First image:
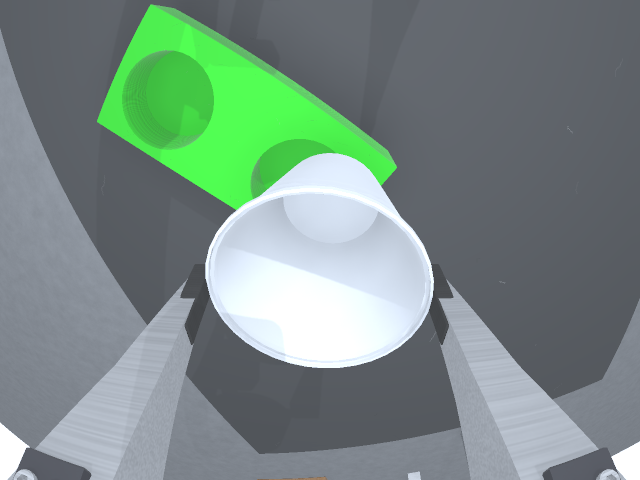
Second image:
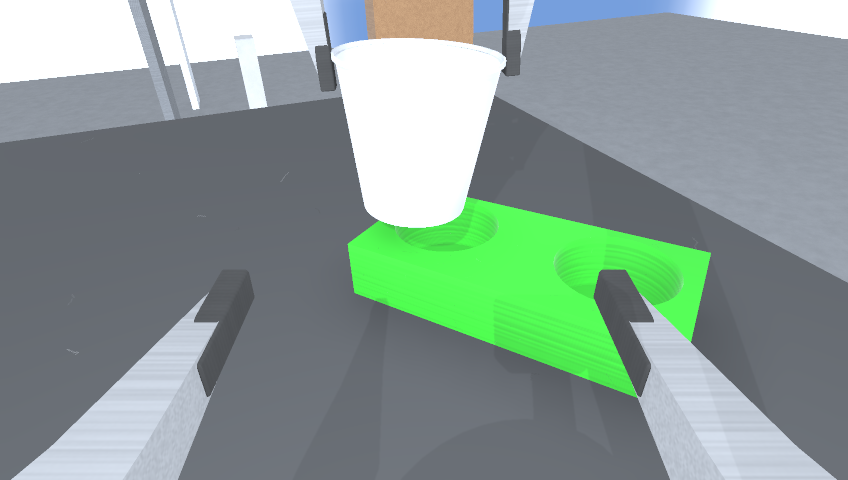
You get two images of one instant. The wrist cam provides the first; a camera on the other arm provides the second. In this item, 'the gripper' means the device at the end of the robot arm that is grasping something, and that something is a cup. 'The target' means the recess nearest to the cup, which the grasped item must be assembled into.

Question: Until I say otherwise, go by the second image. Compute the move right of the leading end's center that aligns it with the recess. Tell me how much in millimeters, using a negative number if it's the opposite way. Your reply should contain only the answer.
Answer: 16.8

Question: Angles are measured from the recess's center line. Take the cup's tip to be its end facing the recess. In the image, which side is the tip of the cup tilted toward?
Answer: Left

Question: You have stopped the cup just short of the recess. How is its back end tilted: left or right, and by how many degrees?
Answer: Right, 4.4°

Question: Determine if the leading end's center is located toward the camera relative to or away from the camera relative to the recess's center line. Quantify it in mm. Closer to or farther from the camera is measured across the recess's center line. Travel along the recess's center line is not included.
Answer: away, 0.6 mm

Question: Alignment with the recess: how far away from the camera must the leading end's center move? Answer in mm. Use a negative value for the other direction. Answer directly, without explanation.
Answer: -0.6
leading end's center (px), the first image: (331, 201)
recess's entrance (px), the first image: (300, 187)
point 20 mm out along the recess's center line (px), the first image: (297, 203)
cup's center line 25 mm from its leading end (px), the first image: (327, 224)
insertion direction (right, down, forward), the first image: [0.02, -0.54, 0.84]
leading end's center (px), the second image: (414, 203)
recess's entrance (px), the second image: (446, 223)
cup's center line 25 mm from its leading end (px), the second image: (415, 158)
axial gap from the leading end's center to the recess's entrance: 12.8 mm
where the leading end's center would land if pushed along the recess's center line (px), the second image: (415, 224)
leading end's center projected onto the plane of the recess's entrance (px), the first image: (330, 191)

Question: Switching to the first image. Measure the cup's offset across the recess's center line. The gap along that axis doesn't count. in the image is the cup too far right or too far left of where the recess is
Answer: too far right

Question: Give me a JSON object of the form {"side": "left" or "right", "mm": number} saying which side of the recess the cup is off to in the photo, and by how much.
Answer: {"side": "right", "mm": 16.8}
